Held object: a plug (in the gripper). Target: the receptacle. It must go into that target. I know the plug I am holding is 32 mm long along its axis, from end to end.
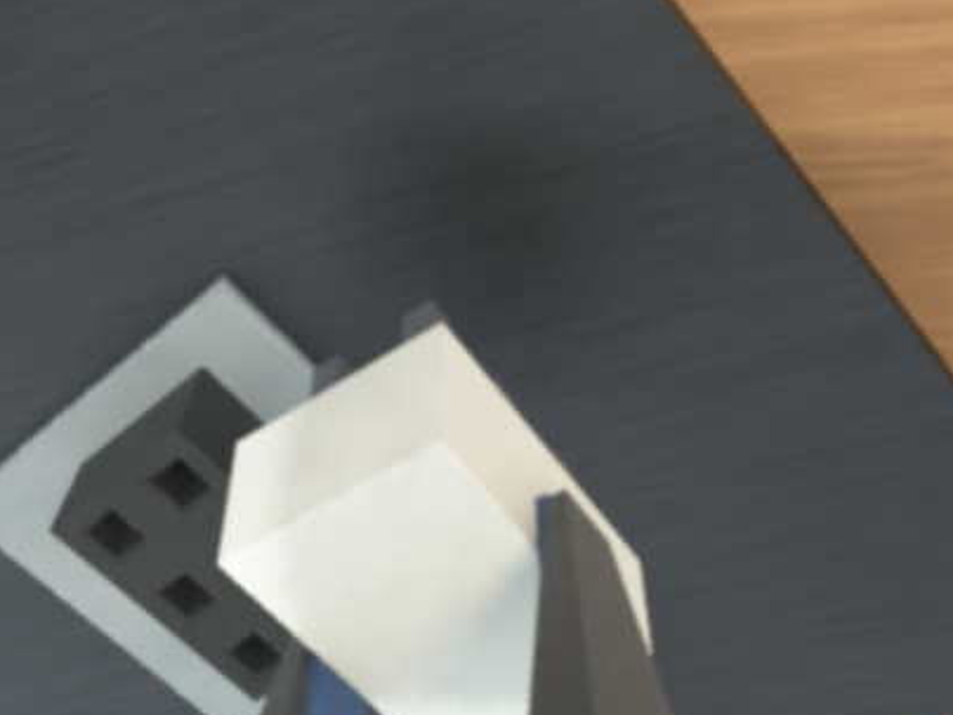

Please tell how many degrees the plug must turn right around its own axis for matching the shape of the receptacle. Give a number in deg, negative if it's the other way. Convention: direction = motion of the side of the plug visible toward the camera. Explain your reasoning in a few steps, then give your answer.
Across its leading end, its midline runs from x=388, y=453 to x=504, y=388
Matched to the receptacle, that would run from x=393, y=458 to x=499, y=383
So it's rolled about 7° right
Answer: -7
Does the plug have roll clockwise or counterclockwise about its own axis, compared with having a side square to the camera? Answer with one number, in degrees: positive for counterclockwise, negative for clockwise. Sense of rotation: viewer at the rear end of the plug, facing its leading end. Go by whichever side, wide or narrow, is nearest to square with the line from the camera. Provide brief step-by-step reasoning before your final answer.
Across its leading end, its midline runs from x=388, y=453 to x=504, y=388
Square to the camera, that would run from x=375, y=421 to x=516, y=422
So it's rolled about 35° counterclockwise
Answer: +35
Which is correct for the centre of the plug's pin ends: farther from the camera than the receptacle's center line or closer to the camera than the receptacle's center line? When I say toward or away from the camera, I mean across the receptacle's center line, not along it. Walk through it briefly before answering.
Leading end at x=445, y=421, receptacle at x=218, y=575
Gap along the axis ≈ 1.9 mm
Pushed straight in, it lands at x=446, y=412
Its miss has a component of 212.3 px closer to the camera
Scale that way ≈ 6.92 px/mm
Offset = 212.3 / 6.92 = 30.7 mm
Answer: Closer
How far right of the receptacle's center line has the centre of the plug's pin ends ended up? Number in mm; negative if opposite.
+21.4
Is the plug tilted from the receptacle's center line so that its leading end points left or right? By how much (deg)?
6 degrees left
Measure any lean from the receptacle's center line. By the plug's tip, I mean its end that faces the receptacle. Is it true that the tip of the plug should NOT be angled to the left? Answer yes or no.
yes
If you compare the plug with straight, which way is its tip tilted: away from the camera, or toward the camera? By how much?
Toward the camera, 4 degrees
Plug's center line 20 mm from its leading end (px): x=445, y=542
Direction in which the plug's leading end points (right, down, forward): [0.00, -0.70, 0.72]
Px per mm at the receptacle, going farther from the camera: 6.3
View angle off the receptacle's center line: 40 degrees
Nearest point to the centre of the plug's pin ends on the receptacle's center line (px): x=215, y=585
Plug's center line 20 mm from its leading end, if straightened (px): x=430, y=527
